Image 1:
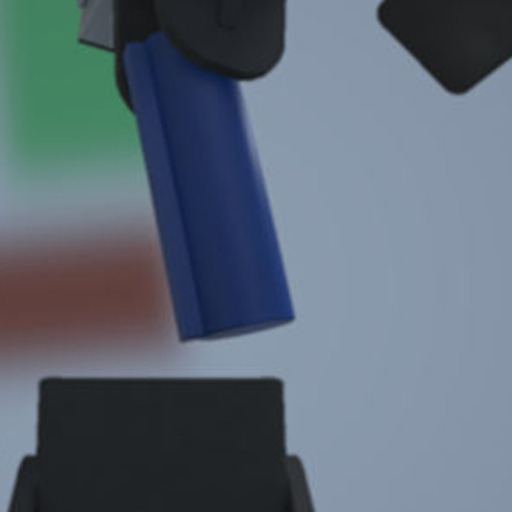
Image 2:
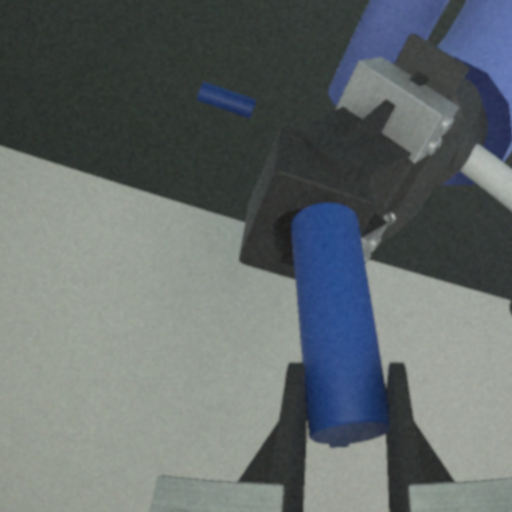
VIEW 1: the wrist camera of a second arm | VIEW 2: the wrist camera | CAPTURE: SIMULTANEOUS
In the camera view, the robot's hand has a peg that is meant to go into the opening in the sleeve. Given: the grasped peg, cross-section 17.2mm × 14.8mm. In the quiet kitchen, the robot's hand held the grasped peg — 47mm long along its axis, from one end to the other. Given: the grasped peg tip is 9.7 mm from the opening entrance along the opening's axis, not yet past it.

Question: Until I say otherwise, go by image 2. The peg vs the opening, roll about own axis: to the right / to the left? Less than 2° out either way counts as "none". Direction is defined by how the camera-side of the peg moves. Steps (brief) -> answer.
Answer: Across its tip, its midline runs from (292, 222) to (356, 225)
Matched to the opening, that would run from (293, 217) to (354, 229)
So it's rolled about 12° to the left
Answer: left
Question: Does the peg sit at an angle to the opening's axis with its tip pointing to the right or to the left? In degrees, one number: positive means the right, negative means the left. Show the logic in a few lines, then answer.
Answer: Tip at (324, 223)
30 mm back along its center line: (339, 347)
If it were straight, that would be at (326, 326)
The difference has a component of 14.8 px to the right
At about 5.41 px/mm, that's 14.8 / 5.41 = 2.7 mm
Its tail end leans asin(2.7 / 30) = 5° that way, so its tip points to the left
Answer: -5
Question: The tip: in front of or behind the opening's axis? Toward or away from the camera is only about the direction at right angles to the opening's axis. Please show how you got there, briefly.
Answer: Image 2: tip at (324, 223), opening at (304, 236)
Image 1: tip at (246, 330), opening at (161, 397)
Let g be the gap along the axis, d the offset away from image 2's camera, and s the offset to the right in image 2
s ≈ 4.7 mm
In image 2 it looks -2.8 mm out along the axis: 0.63 g + 0.77 d - 0.02 s = -2.8
In image 1 it looks 9.6 mm out along the axis: 0.98 g + 0.07 d + 0.18 s = 9.6
Solving: g = 9.8 mm, d = -11.5 mm
Answer: in front
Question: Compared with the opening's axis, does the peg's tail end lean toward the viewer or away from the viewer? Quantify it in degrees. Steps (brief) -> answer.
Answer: Tip at (324, 223)
30 mm back along its center line: (339, 347)
If it were straight, that would be at (326, 326)
The difference has a component of 24.4 px away from the viewer
At about 3.43 px/mm, that's 24.4 / 3.43 = 7.1 mm
Its tail end leans asin(7.1 / 30) = 14° that way, so its tip points toward the viewer
Answer: 14° away
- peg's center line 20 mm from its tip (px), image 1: (218, 201)
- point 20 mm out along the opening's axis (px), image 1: (161, 265)
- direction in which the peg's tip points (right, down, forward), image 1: [0.19, 0.97, -0.17]
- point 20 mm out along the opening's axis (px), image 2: (302, 293)
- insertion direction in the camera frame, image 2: [-0.03, -0.61, 0.79]
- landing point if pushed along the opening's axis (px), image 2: (324, 198)
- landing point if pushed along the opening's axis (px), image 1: (249, 396)
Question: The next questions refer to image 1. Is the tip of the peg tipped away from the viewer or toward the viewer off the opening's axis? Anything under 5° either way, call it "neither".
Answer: away
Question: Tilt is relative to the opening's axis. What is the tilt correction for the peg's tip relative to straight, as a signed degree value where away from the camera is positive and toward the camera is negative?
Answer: -11°
